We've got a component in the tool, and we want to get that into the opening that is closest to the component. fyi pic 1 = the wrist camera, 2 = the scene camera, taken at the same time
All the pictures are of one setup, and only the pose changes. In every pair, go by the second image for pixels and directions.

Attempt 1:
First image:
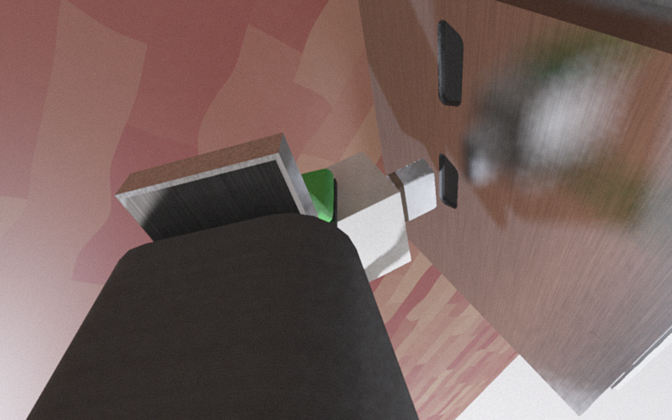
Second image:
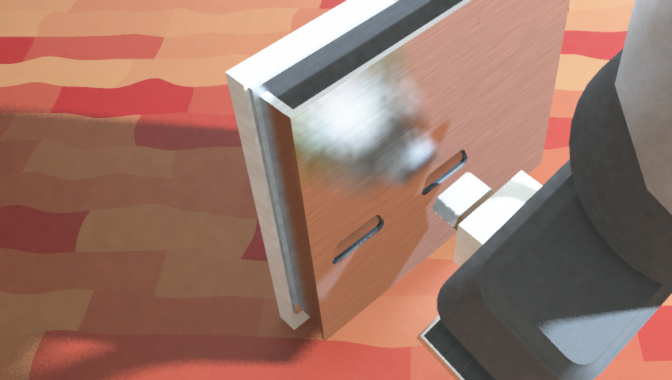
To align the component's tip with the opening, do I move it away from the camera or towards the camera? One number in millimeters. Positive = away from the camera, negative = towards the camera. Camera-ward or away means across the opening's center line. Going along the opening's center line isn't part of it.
+3.9

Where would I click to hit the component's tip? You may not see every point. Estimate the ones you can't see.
(451, 189)

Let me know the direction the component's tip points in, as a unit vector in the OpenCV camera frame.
[-0.68, -0.58, 0.45]

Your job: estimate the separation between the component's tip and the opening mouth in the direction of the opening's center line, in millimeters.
8.4

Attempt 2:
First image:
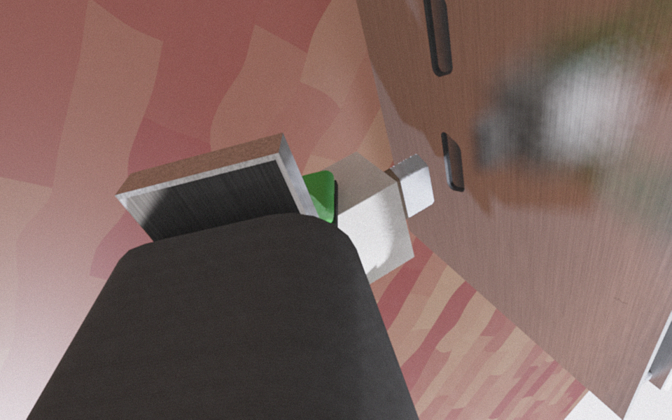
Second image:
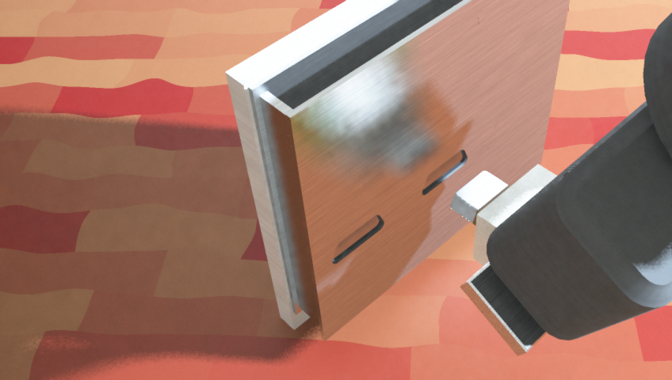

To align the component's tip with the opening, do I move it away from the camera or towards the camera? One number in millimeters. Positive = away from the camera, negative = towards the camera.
0.0

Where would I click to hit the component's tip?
(469, 187)

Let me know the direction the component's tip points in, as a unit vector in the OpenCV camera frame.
[-0.68, -0.52, 0.53]

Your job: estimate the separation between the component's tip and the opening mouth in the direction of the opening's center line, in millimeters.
11.9
